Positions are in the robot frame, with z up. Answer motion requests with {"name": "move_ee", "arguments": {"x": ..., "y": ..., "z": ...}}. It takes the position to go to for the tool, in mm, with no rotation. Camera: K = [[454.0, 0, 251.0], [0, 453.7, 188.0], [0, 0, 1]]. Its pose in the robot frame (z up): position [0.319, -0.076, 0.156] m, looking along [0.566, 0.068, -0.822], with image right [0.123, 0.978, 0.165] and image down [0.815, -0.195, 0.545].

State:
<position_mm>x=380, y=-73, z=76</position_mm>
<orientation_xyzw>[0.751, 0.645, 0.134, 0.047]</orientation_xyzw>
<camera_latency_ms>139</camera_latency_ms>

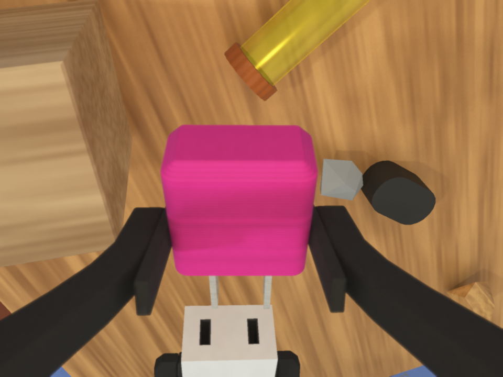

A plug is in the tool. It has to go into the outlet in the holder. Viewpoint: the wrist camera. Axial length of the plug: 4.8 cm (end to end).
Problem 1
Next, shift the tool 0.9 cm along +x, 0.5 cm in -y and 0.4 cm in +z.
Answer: {"name": "move_ee", "arguments": {"x": 389, "y": -78, "z": 80}}
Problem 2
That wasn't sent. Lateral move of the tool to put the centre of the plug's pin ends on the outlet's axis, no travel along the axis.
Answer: {"name": "move_ee", "arguments": {"x": 380, "y": -76, "z": 77}}
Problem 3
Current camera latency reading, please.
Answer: 139 ms
